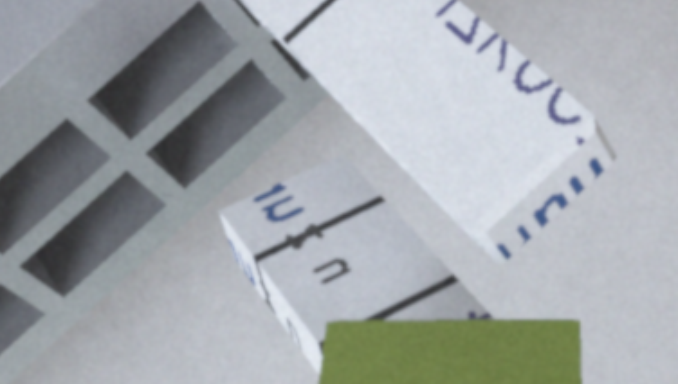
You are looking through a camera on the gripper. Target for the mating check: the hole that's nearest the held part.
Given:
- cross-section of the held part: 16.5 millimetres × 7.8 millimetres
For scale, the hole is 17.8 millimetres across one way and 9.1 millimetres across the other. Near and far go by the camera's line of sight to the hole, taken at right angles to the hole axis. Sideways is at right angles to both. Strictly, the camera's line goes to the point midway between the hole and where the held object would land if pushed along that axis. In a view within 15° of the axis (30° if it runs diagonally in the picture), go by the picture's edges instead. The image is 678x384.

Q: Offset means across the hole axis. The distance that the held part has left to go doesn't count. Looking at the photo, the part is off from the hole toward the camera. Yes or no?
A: No
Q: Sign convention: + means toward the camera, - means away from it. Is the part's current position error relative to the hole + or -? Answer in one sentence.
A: The error is -.
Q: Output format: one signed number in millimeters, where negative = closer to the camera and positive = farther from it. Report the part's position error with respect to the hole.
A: 1
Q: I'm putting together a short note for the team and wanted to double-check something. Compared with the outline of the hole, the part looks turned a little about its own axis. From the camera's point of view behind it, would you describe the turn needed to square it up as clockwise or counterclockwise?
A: Counterclockwise
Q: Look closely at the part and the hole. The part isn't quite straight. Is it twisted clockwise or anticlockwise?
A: clockwise
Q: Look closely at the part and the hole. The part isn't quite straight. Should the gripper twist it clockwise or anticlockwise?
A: anticlockwise
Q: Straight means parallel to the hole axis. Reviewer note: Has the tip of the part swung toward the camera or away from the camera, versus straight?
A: The tip has swung 7° away from the camera.
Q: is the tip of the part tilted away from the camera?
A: yes
